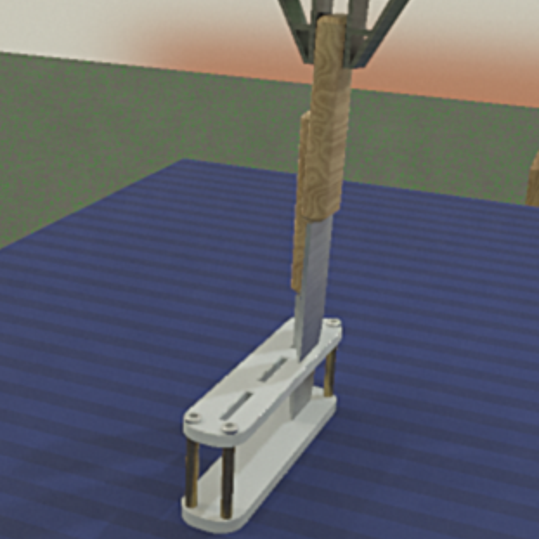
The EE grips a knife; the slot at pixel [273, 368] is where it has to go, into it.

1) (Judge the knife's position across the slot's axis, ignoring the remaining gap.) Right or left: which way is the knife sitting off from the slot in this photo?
right

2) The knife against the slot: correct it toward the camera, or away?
toward the camera

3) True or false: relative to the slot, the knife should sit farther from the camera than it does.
False

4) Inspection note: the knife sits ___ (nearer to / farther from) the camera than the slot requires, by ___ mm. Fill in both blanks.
Farther from, 4.4 mm
